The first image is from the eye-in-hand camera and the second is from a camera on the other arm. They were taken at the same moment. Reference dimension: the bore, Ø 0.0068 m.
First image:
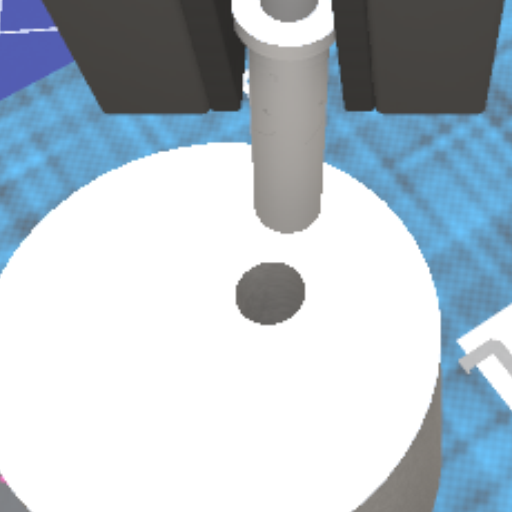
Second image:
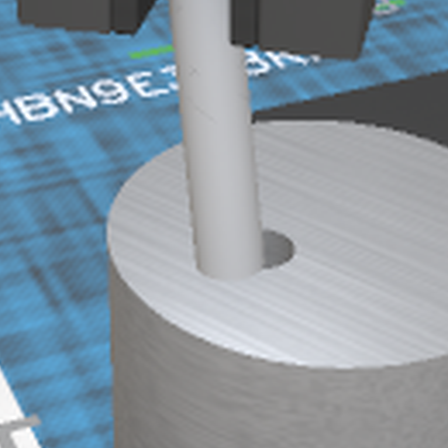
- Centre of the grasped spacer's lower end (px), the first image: [287, 203]
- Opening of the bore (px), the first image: [270, 292]
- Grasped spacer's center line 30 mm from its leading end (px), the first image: [288, 27]
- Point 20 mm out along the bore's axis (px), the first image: [245, 183]
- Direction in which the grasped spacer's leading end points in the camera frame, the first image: [-0.10, 0.51, 0.85]
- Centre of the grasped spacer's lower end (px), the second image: [230, 262]
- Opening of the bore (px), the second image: [260, 248]
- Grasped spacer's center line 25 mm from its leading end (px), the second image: [206, 22]
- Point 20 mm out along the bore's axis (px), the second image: [261, 72]
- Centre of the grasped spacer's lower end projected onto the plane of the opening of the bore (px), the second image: [230, 292]
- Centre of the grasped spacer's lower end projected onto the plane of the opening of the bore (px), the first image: [291, 221]
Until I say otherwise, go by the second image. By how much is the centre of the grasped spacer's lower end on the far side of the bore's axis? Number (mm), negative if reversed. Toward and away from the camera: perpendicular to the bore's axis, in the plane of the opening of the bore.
-7.5
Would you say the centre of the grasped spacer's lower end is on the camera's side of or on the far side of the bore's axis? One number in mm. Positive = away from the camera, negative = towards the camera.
-7.5
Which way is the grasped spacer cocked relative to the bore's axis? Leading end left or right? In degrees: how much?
Right, 5.0°
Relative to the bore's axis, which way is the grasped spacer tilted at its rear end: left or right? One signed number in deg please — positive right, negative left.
-5.0
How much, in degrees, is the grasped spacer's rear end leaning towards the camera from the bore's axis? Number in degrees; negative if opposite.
-4.0
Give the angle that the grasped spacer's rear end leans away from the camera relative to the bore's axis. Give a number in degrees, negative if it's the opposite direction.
4.0
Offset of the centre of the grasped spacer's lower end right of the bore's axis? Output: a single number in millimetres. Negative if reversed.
-2.9
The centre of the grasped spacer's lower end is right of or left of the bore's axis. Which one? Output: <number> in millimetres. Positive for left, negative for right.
2.9
